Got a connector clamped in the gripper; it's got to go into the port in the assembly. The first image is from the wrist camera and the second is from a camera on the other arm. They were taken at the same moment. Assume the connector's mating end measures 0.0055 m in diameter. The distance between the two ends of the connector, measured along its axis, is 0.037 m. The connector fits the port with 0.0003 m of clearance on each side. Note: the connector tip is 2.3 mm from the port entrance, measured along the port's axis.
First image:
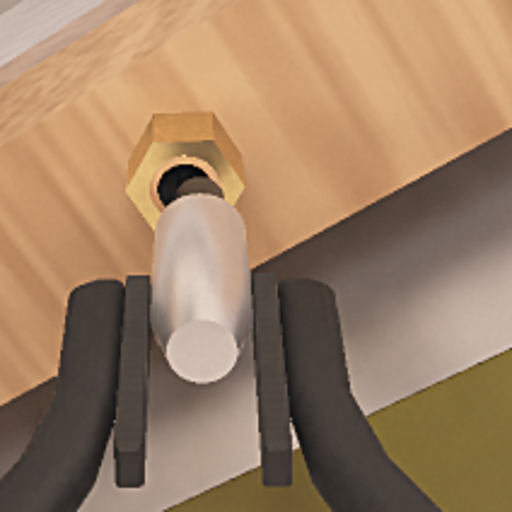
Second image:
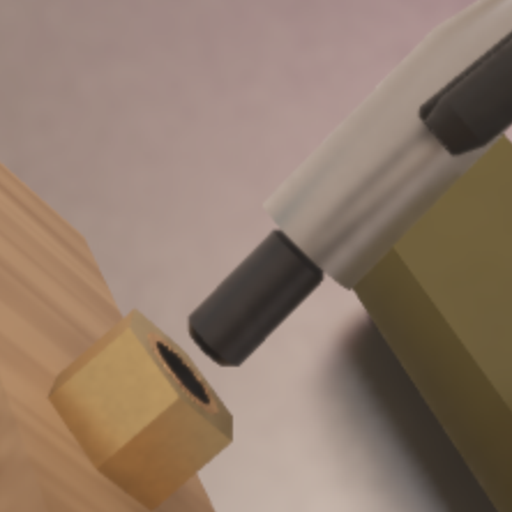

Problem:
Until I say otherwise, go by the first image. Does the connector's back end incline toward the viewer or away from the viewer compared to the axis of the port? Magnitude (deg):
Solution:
5° toward
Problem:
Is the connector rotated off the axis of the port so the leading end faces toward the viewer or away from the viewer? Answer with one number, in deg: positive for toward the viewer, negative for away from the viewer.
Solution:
-5
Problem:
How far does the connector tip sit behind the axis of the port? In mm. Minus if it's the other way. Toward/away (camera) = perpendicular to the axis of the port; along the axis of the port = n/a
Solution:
0.0
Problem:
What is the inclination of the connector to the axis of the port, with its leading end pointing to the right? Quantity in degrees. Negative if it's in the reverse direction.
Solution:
0
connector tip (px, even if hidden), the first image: (199, 197)
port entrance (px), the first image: (185, 189)
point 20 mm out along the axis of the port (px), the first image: (184, 276)
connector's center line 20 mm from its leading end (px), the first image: (200, 272)
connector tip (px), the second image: (206, 348)
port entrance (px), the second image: (182, 373)
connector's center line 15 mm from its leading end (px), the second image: (342, 209)
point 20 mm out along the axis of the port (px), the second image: (381, 200)
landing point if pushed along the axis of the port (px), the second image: (183, 368)
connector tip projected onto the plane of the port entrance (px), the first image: (199, 188)
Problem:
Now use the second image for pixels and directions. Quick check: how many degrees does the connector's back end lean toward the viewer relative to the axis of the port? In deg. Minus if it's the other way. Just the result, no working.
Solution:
+1
